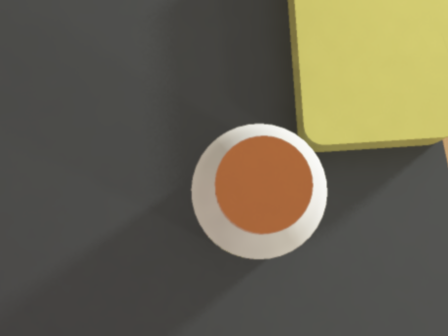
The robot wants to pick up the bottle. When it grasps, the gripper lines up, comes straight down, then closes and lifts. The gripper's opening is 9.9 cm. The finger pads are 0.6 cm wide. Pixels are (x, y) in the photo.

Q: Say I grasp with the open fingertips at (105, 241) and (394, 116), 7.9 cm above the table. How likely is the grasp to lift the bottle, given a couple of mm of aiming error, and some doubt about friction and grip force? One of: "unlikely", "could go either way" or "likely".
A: could go either way
